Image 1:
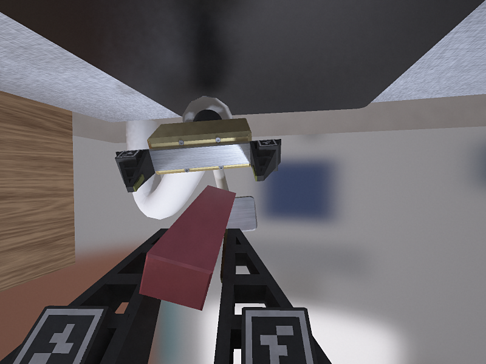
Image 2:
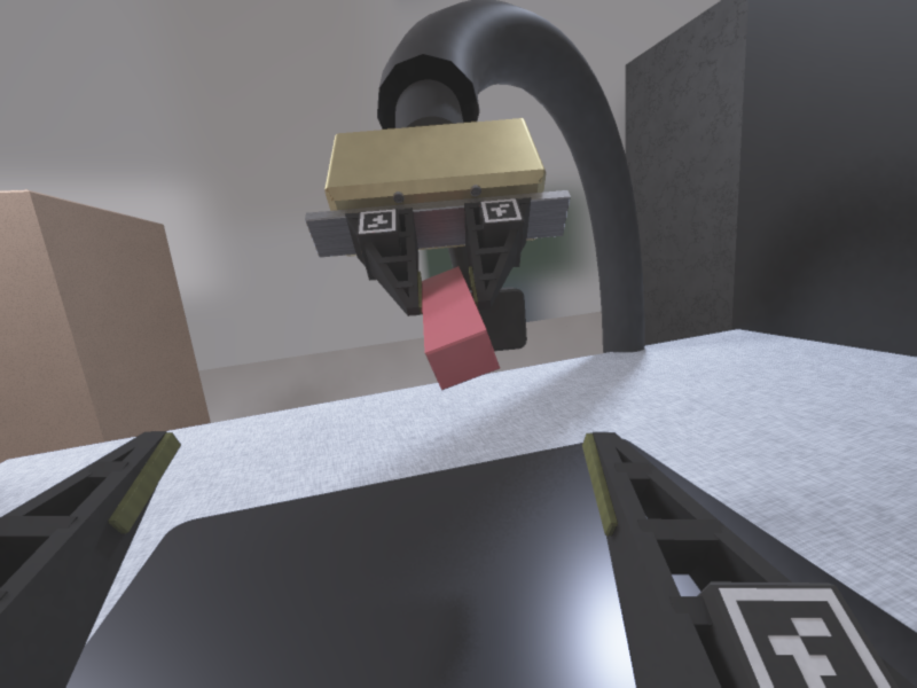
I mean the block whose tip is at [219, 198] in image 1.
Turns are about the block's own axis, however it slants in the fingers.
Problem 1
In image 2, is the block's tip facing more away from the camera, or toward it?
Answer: Toward

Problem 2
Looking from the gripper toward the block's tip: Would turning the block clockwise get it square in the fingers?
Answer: No

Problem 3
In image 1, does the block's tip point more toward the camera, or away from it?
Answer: Away

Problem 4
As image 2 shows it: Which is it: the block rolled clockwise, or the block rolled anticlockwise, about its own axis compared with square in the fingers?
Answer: Anticlockwise

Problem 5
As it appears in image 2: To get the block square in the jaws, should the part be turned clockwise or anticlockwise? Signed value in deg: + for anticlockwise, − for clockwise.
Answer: -15.9

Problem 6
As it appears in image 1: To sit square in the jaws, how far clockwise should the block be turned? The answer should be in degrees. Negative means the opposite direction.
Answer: -15.9
